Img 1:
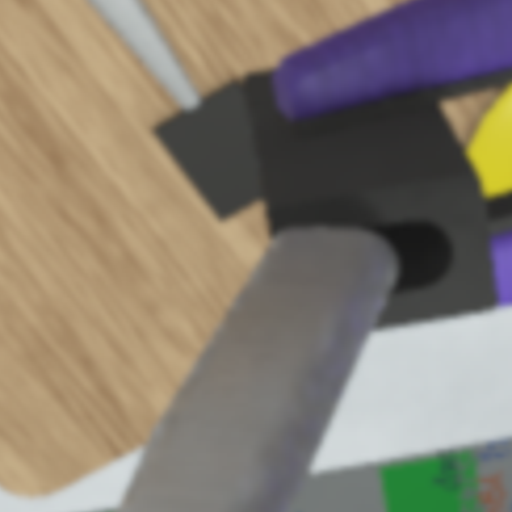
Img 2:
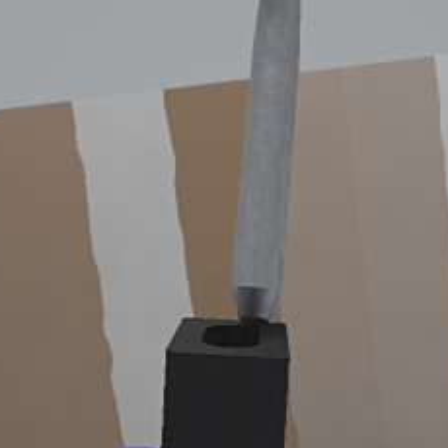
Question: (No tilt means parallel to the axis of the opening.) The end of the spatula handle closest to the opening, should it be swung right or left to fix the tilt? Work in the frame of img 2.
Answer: It should be swung right.

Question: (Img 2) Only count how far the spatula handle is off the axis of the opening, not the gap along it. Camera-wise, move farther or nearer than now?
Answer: Nearer

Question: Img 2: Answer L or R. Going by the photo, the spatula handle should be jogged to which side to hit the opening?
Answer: L

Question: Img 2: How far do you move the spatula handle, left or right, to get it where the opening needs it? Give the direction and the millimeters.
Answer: 3.3 mm left

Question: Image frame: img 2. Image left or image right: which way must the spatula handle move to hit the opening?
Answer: Image left

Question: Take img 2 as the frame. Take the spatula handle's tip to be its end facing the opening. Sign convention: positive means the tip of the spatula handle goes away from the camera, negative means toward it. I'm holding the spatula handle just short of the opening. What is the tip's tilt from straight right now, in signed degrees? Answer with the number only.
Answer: -18.7
